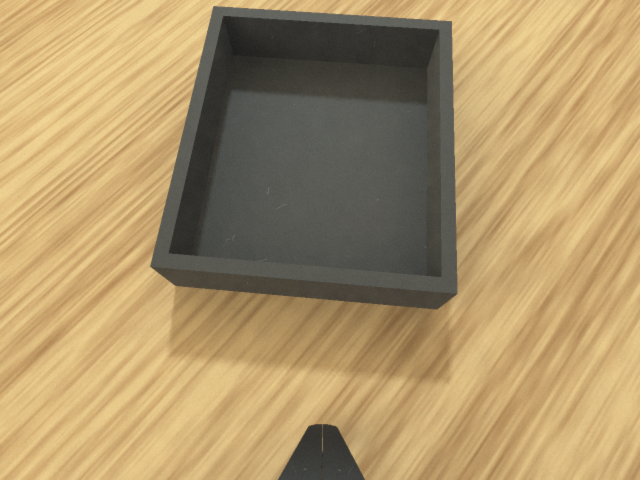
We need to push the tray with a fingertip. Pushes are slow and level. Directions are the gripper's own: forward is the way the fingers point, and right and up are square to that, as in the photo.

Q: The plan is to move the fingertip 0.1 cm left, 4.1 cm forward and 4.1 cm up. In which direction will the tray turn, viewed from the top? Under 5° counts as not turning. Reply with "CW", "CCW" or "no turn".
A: no turn

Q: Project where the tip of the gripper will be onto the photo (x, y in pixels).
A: [321, 227]
